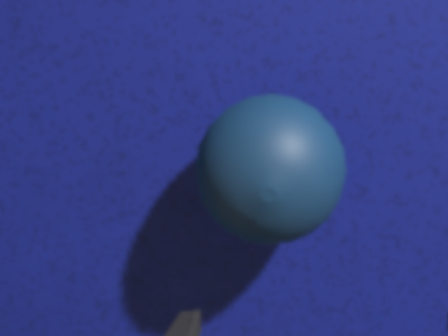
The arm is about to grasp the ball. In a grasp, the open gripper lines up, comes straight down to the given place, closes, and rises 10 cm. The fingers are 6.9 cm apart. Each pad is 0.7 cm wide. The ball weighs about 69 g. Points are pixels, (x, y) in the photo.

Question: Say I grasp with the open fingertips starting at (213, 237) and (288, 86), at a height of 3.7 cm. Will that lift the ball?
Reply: Yes.
